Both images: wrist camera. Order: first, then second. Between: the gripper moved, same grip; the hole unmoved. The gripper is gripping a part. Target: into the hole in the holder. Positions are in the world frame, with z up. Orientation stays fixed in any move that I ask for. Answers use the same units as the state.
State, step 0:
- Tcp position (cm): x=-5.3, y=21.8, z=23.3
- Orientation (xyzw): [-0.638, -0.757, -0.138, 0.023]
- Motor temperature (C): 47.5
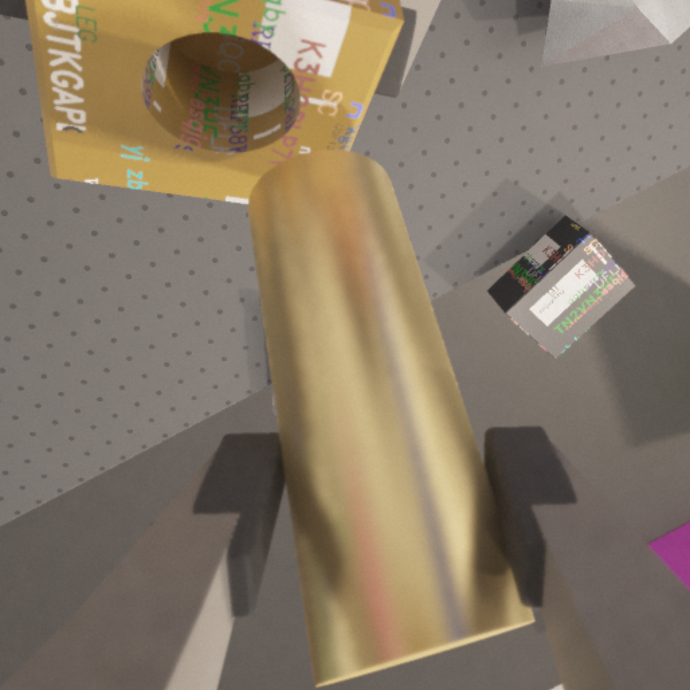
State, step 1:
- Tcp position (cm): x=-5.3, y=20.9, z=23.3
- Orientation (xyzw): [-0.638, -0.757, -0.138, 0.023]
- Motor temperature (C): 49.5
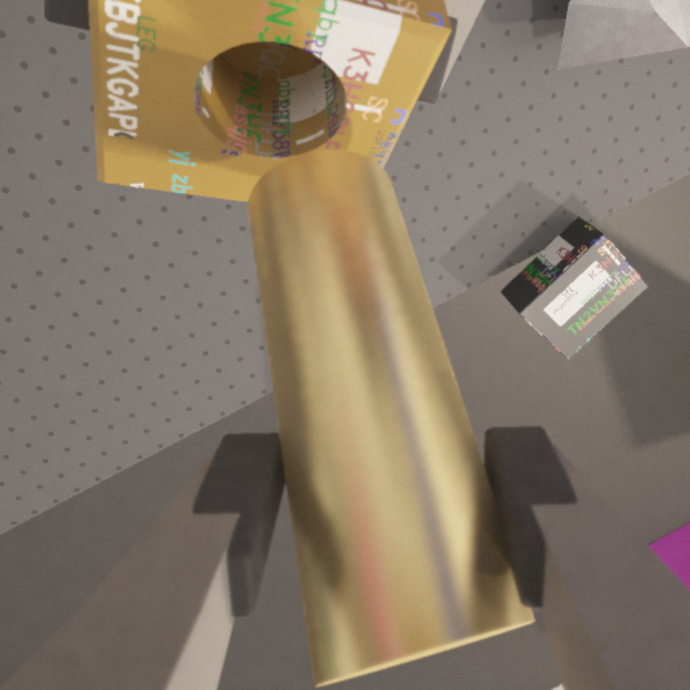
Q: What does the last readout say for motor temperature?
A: 49.5 C
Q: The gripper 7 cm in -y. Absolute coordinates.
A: x=-5.3, y=13.9, z=23.3
